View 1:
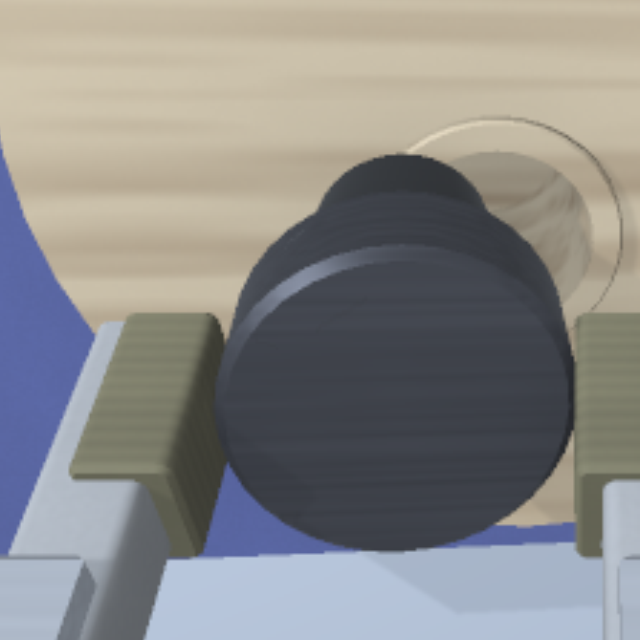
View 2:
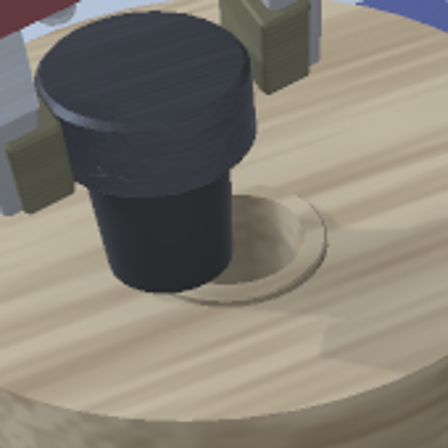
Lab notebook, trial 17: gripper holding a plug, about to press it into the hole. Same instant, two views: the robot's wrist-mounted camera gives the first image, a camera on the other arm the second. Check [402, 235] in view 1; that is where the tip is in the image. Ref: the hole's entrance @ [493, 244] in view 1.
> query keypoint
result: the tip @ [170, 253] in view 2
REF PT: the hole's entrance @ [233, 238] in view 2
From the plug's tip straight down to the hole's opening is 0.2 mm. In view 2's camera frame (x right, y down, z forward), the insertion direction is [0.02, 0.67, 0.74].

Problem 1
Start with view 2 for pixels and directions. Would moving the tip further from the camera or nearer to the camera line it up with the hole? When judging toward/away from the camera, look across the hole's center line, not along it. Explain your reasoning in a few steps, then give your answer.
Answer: View 2: tip at [170, 253], hole at [233, 238]
View 1: tip at [402, 235], hole at [493, 244]
Let g be the gap along the axis, d the offset away from view 2's camera, and s the offset to the right in view 2
s ≈ -10.3 mm
In view 2 it looks -1.4 mm out along the axis: 0.79 g + 0.61 d + 0.01 s = -1.4
In view 1 it looks -2.6 mm out along the axis: 0.45 g - 0.78 d + 0.43 s = -2.6
Solving: g = 0.1 mm, d = -2.3 mm
Answer: further

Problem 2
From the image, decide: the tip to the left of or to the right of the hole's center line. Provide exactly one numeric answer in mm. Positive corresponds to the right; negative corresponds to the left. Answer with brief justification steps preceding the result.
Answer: Tip at [170, 253], hole at [233, 238]
Gap along the axis ≈ 0.2 mm
Pushed straight in, it lands at [171, 254]
Its miss has a component of 63.9 px to the left
Scale that way ≈ 6.17 px/mm
Offset = 63.9 / 6.17 = 10.4 mm
Answer: -10.4

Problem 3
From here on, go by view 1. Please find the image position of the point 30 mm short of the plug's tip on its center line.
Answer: [400, 381]

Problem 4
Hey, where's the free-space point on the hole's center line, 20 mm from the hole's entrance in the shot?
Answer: [506, 334]

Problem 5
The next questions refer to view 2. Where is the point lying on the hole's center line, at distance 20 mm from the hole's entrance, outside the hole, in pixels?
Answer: [220, 135]

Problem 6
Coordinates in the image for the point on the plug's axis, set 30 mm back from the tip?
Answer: [146, 93]

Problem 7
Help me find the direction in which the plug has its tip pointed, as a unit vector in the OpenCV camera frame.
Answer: [0.01, 0.68, 0.74]

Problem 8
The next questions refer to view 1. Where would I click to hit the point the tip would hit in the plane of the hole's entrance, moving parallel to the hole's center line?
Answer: [402, 234]
